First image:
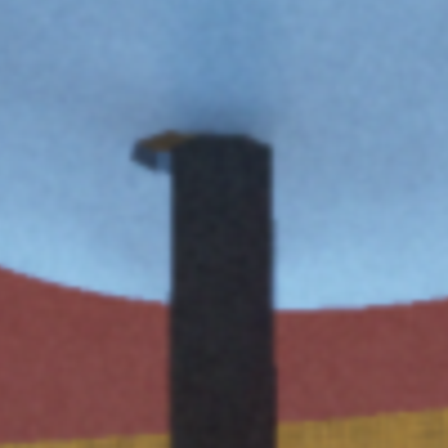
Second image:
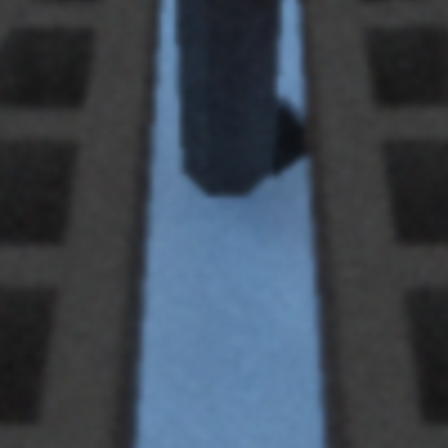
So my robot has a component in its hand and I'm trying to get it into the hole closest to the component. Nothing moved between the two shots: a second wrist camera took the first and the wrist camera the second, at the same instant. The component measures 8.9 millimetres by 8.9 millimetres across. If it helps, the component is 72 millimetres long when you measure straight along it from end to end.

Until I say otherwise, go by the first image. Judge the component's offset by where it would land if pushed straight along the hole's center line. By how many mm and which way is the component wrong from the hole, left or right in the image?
3.4 mm right
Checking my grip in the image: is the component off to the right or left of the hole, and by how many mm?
Right, 3.4 mm
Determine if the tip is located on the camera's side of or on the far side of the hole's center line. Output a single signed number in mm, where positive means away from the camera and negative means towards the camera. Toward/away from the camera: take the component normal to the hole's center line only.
-3.4
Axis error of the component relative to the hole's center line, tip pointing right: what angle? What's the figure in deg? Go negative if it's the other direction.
+1
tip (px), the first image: [222, 156]
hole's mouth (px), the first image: [183, 153]
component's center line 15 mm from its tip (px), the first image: [222, 315]
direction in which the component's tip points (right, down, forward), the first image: [0.00, -0.87, 0.50]
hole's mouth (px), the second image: [261, 134]
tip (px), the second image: [227, 155]
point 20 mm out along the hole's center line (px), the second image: [264, 30]
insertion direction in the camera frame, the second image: [0.00, 0.59, 0.81]
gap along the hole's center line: 1.8 mm
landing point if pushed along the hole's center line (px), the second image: [227, 164]
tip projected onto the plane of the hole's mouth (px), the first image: [221, 137]
